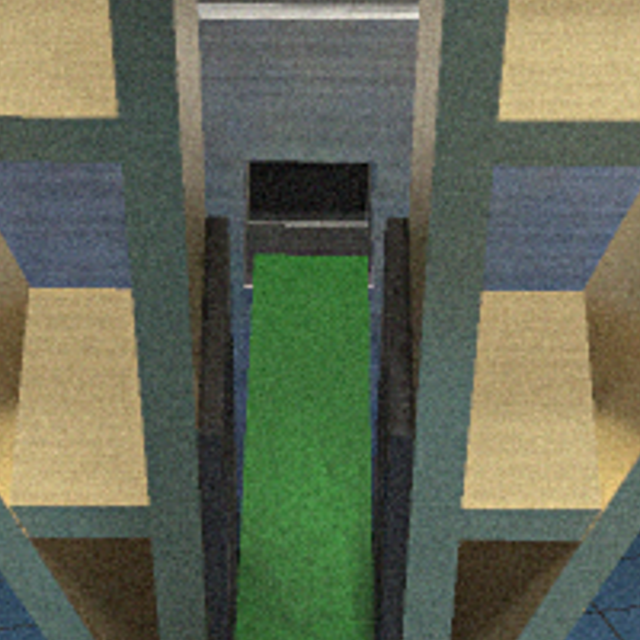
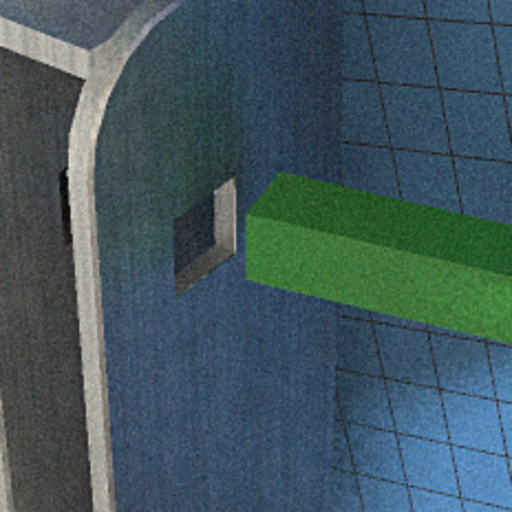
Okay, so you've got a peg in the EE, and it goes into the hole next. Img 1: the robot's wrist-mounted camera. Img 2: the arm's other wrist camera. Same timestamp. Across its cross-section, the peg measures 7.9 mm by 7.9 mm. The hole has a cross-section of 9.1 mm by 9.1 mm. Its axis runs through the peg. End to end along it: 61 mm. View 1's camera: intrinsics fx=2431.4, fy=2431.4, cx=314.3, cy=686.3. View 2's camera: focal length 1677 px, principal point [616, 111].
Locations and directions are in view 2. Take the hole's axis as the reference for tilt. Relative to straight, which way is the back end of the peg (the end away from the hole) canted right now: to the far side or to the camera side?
Far side
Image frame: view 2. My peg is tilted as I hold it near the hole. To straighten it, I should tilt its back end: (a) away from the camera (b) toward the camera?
b
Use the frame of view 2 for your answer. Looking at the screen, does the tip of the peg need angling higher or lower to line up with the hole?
Higher
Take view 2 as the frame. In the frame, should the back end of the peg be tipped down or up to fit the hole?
down
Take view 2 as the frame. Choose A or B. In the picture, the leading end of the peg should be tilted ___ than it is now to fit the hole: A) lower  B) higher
B
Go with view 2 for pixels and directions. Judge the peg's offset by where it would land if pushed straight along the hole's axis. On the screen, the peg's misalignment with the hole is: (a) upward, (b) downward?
(a) upward
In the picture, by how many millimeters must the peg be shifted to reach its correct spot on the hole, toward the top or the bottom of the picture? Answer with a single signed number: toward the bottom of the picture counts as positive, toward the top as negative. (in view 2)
+3.2 mm
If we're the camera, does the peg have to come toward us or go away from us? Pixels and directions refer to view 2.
toward us
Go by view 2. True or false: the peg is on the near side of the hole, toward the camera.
False
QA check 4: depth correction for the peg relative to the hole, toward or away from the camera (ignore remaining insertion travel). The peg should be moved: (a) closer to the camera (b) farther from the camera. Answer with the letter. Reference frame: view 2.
a
